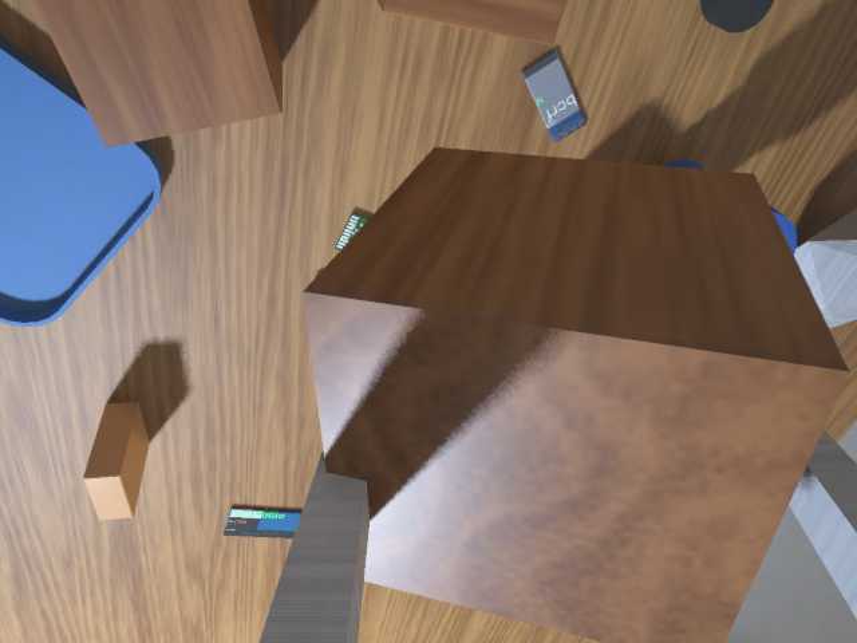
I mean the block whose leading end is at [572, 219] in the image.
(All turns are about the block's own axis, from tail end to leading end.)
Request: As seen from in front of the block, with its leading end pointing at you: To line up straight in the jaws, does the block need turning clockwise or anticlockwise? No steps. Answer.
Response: anticlockwise
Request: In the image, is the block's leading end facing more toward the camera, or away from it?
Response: toward
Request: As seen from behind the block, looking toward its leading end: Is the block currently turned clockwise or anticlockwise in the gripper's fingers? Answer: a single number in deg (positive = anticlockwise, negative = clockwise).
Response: 16
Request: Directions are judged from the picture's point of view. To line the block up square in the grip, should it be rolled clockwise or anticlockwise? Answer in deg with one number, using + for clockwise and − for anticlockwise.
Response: -16
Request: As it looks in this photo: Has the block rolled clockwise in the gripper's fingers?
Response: yes
